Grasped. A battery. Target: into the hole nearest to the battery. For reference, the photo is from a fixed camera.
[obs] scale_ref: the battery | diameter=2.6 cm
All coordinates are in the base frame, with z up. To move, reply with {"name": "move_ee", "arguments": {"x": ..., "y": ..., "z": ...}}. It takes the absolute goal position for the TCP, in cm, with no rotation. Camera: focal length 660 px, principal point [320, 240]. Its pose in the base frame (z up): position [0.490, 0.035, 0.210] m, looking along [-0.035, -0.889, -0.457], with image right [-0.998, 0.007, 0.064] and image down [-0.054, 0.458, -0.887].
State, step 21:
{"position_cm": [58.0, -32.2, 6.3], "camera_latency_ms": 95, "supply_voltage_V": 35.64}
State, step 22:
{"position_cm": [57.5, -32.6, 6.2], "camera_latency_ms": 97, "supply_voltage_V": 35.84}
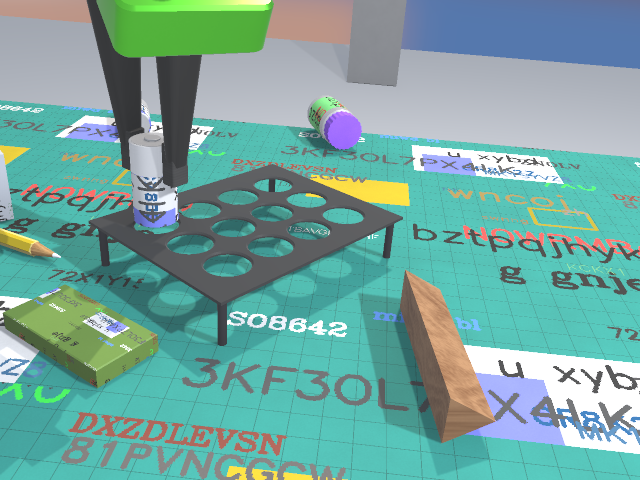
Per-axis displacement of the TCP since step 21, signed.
[-0.5, -0.4, -0.1]
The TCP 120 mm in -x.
{"name": "move_ee", "arguments": {"x": 45.5, "y": -32.6, "z": 6.2}}
